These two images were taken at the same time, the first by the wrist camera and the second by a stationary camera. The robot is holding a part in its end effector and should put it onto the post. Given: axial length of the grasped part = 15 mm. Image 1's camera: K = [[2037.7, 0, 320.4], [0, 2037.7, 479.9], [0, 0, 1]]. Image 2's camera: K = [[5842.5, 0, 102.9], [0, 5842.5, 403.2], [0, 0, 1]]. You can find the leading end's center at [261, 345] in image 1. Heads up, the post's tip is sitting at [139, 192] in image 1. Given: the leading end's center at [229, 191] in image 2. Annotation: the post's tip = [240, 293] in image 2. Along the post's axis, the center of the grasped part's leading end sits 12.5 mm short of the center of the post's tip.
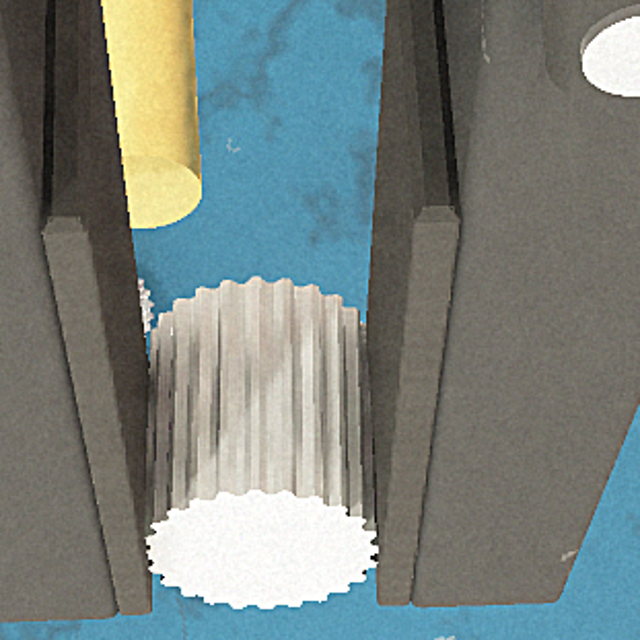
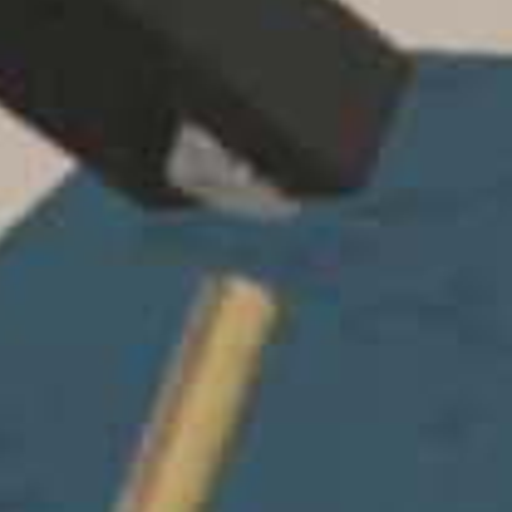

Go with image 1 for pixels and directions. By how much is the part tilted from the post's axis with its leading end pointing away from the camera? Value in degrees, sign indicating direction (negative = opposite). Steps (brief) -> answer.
If it were straight, the part would be seen about 59° from end-on
It's seen about 54° from end-on
Its tail end leans 59 - 54 = 5° towards the camera, so its leading end points away from the camera
Final answer: 5
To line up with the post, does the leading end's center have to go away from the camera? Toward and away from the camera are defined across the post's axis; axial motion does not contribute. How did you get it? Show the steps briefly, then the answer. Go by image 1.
Image 1: leading end at [261, 345], post at [139, 192]
Image 2: leading end at [229, 191], post at [240, 293]
Let g be the gap along the axis, d the offset away from image 1's camera, and s the offset to the right in image 1
s ≈ 7.3 mm
In image 1 it looks 9.6 mm out along the axis: 0.82 g + 0.58 d - 0.02 s = 9.6
In image 2 it looks 9.8 mm out along the axis: 0.93 g - 0.21 d - 0.29 s = 9.8
Solving: g = 12.6 mm, d = -1.0 mm
Final answer: yes
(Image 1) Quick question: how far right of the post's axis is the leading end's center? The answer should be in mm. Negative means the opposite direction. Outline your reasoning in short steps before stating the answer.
Leading end at [261, 345], post at [139, 192]
Gap along the axis ≈ 12.5 mm
Pushed straight on, it lands at [250, 181]
Its miss has a component of 111.8 px right
Scale that way ≈ 15.32 px/mm
Offset = 111.8 / 15.32 = 7.3 mm
Final answer: 7.3
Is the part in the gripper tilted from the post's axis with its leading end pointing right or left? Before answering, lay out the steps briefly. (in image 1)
Leading end at [261, 345]
10 mm back along its center line: [261, 481]
If it were straight, that would be at [271, 488]
The difference has a component of 10.0 px left
At about 16.65 px/mm, that's 10.0 / 16.65 = 0.6 mm
Its tail end leans asin(0.6 / 10) = 3° that way, so its leading end points right
Final answer: right
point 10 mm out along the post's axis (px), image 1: [144, 323]
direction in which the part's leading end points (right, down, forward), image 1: [-0.01, -0.85, 0.53]
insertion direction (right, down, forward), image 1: [-0.07, -0.89, 0.46]
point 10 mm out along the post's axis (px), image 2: [271, 210]
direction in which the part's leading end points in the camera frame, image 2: [-0.31, 0.92, -0.24]
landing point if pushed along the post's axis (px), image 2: [190, 294]
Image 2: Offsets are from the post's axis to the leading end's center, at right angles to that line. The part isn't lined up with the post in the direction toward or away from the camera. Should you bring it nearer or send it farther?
Nearer
